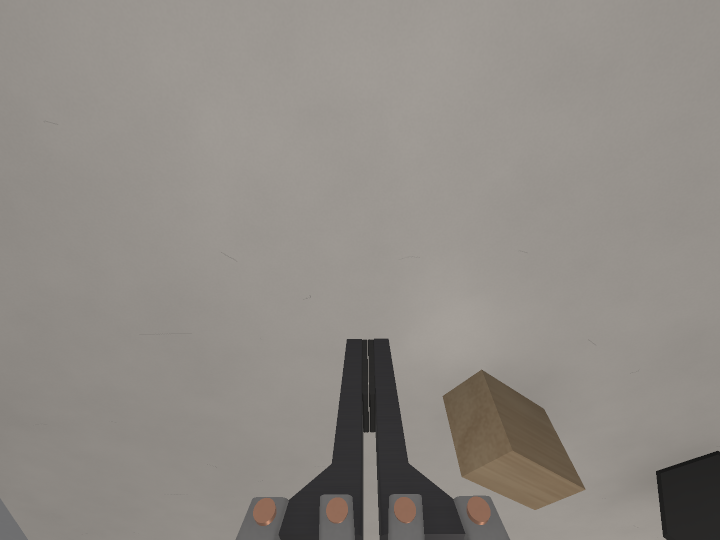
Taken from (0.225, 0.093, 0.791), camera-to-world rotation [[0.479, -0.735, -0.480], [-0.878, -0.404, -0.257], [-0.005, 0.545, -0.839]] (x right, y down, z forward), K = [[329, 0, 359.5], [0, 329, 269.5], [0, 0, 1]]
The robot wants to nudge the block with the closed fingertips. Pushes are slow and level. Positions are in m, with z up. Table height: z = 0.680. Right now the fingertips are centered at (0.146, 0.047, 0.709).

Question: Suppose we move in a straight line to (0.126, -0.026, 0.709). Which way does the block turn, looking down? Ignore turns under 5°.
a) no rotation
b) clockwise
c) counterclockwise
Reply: a
